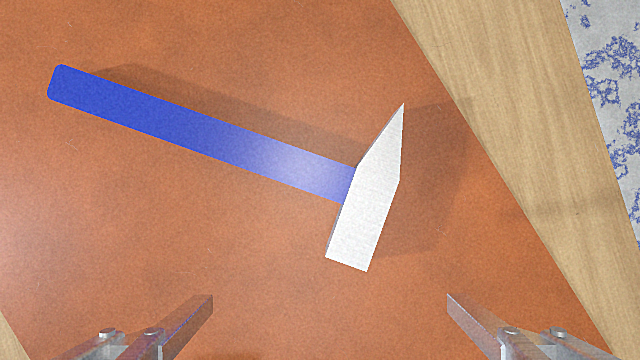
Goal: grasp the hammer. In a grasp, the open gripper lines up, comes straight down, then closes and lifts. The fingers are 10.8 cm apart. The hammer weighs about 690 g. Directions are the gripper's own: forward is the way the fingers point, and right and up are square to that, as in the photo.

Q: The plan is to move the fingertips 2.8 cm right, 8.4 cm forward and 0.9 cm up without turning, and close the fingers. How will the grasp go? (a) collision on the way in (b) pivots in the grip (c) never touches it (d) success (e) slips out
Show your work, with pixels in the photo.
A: Open fingertips: (292, 247) and (443, 245)
Their height above the table: 1.4 cm
Way in: clear.
The fingers overlap it by 1.6 cm from their tips.
Width at the pads: 3.1 cm
Once gripped, the pads press on it about 10° from head-on.
Weight: about 690 g
Center of mass: (347, 190), 4.0 cm horizontally from the middle of where it's gripped
That's more twist than the pads can resist.
Answer: b

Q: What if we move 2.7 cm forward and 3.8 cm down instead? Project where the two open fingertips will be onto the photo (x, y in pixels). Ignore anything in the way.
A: (231, 354) and (429, 353)

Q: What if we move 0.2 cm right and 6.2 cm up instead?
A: (215, 171) and (450, 168)

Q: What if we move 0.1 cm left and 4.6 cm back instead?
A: (158, 359) and (496, 359)

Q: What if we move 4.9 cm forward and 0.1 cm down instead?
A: (241, 275) and (416, 274)

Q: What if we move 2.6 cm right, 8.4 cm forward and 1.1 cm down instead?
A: (289, 274) and (439, 273)

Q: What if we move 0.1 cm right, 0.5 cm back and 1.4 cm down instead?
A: (210, 338) and (452, 338)
